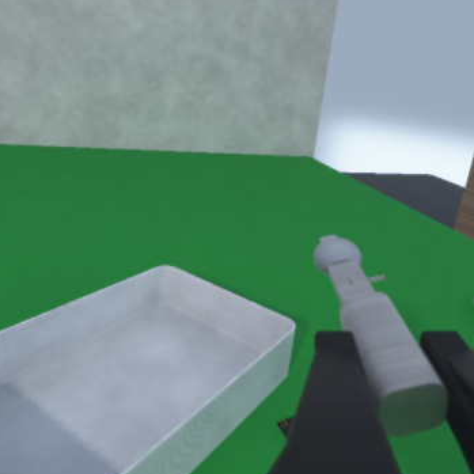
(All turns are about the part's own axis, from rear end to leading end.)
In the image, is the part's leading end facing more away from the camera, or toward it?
away

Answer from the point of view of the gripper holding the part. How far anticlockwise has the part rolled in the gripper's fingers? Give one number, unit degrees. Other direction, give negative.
11
